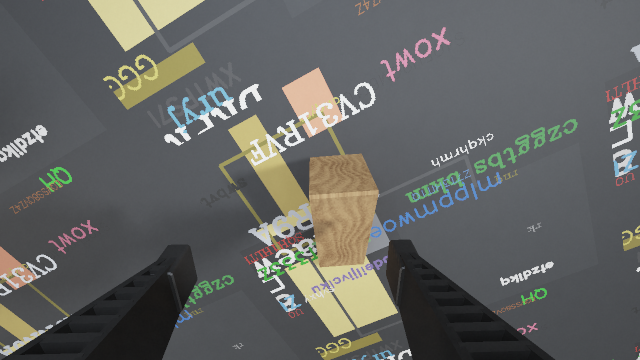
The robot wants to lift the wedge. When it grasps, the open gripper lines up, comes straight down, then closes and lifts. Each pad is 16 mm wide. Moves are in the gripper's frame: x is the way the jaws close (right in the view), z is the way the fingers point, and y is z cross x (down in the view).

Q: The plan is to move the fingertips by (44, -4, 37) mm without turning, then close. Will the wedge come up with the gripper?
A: Yes.
